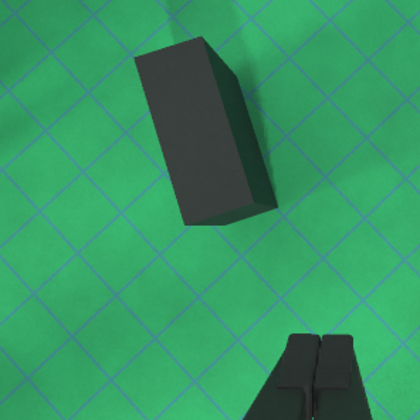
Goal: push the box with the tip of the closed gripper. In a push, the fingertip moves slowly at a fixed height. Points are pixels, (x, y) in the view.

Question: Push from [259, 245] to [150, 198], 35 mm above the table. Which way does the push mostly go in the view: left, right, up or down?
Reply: left

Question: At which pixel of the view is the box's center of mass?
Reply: [214, 141]

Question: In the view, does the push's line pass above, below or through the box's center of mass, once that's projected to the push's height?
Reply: Below it

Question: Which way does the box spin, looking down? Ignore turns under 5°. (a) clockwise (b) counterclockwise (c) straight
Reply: a
